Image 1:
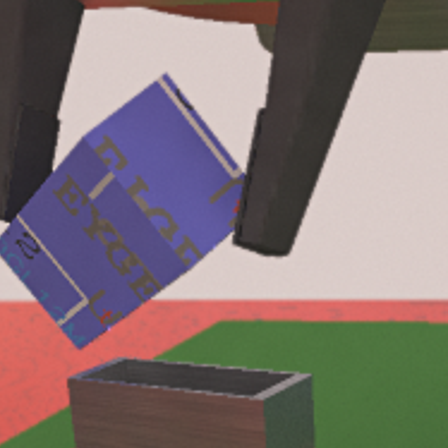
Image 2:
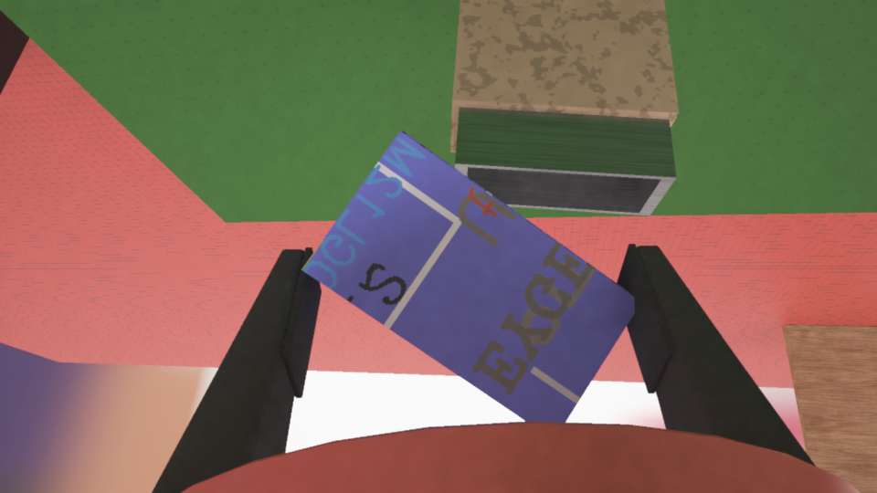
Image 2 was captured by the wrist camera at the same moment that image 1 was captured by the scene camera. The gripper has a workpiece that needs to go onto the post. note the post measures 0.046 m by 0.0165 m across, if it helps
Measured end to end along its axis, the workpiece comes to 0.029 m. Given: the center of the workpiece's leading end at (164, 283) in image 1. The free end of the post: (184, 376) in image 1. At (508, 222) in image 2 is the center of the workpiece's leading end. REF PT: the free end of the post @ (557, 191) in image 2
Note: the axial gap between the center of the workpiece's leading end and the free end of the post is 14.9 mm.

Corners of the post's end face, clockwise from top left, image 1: (66, 377), (119, 356), (312, 374), (263, 399)
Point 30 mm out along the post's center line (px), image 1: (169, 214)
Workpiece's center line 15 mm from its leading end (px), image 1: (116, 223)
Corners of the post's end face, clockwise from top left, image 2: (454, 163), (676, 177), (649, 215), (453, 202)
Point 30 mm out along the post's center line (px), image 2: (559, 320)
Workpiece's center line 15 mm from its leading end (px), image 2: (465, 286)
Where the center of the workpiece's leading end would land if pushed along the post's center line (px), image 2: (510, 157)
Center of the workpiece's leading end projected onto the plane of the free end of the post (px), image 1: (171, 356)
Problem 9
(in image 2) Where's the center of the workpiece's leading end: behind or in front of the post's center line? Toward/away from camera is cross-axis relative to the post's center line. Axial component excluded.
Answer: In front
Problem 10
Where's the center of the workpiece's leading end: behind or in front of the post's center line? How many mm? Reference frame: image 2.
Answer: In front, 13.4 mm
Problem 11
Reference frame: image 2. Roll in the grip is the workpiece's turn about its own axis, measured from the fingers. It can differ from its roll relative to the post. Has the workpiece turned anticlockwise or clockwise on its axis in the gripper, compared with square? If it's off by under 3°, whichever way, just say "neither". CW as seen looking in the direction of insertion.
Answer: Clockwise
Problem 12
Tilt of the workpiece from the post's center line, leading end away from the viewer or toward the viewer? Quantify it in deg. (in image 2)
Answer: Toward, 12°
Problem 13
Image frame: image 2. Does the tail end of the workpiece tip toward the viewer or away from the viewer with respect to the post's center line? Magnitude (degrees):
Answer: Away, 12°
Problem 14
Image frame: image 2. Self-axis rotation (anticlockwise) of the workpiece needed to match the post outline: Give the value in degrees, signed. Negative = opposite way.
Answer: 15
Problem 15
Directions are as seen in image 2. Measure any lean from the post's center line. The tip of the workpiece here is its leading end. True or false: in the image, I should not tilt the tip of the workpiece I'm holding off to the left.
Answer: False
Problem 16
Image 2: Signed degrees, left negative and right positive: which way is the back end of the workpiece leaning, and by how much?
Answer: -32°
